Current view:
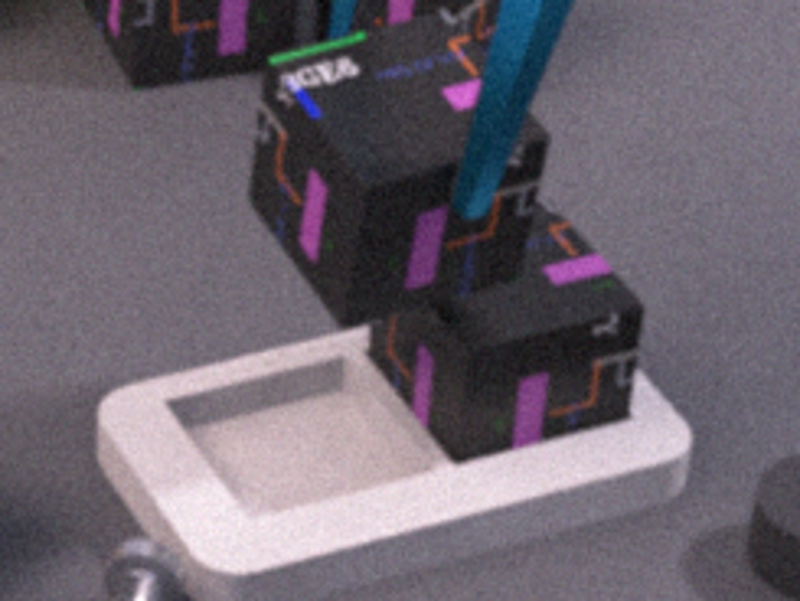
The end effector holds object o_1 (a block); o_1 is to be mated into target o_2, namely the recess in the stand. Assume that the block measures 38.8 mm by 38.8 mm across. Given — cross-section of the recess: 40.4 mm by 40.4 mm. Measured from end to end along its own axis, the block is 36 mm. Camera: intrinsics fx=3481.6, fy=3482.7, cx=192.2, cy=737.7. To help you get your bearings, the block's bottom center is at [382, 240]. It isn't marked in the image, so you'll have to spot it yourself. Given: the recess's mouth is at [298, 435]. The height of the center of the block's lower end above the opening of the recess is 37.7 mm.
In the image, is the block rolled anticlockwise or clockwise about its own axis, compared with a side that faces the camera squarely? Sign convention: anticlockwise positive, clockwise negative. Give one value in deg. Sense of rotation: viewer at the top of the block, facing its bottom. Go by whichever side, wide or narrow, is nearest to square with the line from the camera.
35
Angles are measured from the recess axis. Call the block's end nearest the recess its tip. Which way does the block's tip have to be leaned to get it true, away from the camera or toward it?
Toward
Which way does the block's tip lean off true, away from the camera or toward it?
Away
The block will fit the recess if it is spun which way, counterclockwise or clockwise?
clockwise
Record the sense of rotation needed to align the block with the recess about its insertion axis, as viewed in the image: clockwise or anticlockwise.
clockwise
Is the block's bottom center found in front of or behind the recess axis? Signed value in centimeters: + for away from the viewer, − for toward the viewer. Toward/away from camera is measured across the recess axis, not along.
1.39
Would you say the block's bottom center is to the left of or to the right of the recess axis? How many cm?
1.36 cm right
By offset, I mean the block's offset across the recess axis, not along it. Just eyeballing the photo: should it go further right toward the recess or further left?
It should go further left.
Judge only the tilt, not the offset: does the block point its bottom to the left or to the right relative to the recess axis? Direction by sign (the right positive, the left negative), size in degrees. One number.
-4
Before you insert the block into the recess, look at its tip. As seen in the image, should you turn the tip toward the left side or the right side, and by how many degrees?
The right side, 4 degrees
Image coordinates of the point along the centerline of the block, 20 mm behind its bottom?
[396, 161]
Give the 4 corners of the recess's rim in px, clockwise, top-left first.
[163, 400], [345, 355], [436, 470], [248, 520]
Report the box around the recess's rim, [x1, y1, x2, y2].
[163, 355, 436, 520]
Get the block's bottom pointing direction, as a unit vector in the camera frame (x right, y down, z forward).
[-0.09, 0.63, 0.77]
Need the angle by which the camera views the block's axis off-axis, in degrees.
48
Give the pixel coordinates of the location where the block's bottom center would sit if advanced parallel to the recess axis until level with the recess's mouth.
[369, 397]
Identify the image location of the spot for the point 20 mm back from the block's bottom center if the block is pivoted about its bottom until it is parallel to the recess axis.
[390, 152]
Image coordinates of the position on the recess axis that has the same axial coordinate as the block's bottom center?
[308, 277]
